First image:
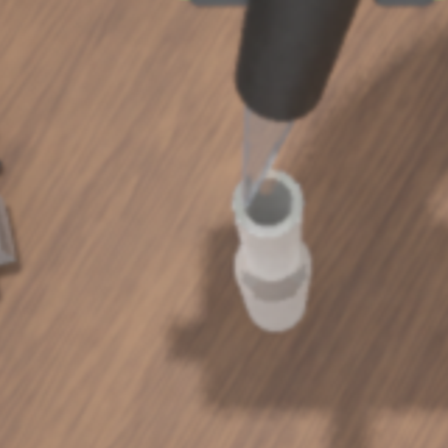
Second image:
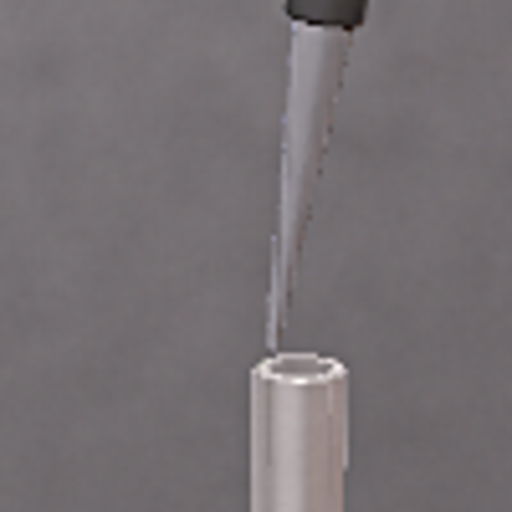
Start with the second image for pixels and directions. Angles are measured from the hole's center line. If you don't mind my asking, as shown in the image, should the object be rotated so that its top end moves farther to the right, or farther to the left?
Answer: Its top end should move 9° farther to the left.

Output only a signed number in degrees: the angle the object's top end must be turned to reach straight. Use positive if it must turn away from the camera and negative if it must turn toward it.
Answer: -3

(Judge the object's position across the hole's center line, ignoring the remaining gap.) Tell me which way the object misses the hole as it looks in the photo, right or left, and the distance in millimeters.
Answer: Left, 4.5 millimeters

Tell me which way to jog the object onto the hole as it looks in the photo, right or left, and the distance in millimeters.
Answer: Right, 4.5 millimeters
